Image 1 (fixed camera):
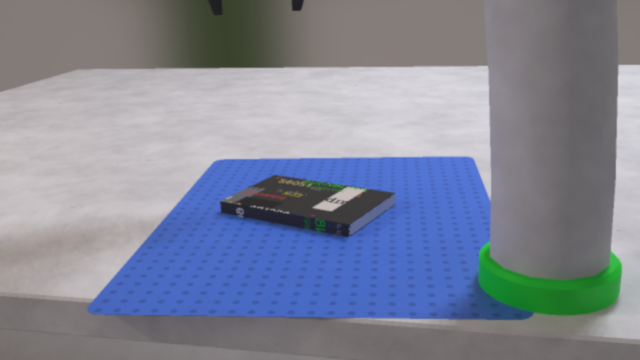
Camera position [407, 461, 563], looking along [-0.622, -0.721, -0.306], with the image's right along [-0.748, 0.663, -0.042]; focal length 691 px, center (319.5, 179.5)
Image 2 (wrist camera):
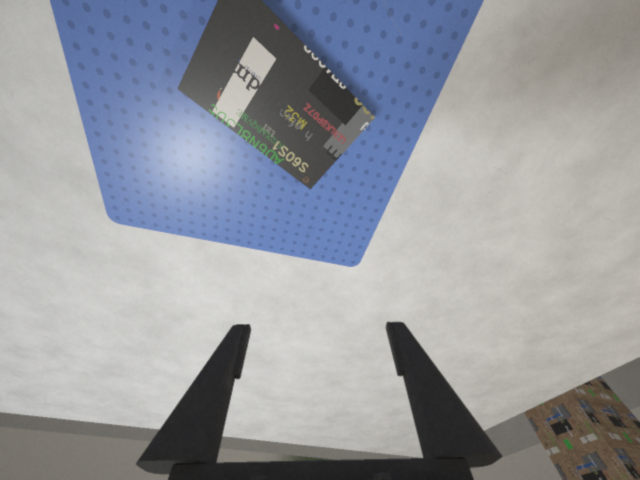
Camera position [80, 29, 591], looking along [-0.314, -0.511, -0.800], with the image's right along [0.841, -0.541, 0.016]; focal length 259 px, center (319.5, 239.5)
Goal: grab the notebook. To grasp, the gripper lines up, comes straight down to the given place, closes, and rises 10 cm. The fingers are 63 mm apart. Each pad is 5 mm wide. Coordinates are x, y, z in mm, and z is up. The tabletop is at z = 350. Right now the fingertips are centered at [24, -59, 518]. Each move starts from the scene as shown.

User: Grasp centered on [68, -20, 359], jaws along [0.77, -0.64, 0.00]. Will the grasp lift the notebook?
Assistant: No.

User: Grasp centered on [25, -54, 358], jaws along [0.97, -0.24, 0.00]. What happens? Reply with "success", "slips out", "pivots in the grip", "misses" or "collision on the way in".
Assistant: slips out

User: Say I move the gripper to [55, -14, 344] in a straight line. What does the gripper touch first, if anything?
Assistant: The notebook

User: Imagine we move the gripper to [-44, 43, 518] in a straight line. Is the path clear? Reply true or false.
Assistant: true
